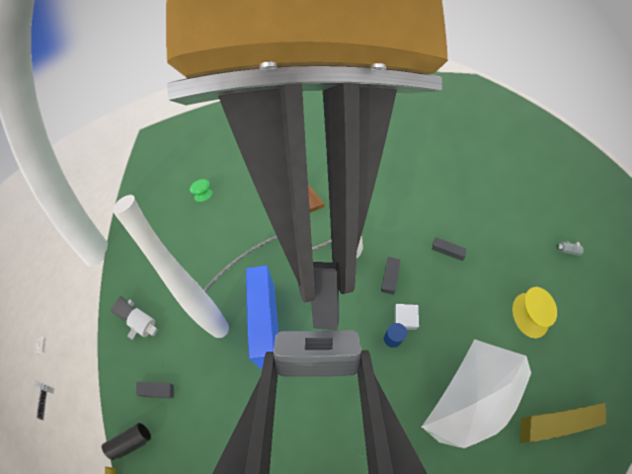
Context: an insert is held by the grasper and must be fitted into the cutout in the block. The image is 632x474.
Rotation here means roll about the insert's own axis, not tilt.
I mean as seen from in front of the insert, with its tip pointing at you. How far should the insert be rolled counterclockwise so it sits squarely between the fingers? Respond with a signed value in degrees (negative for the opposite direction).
-26
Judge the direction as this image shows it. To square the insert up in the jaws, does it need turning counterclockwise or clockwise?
counterclockwise
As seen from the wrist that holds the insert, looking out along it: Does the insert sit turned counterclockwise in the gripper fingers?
no
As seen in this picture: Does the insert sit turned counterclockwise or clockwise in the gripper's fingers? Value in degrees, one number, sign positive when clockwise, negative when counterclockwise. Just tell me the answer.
26
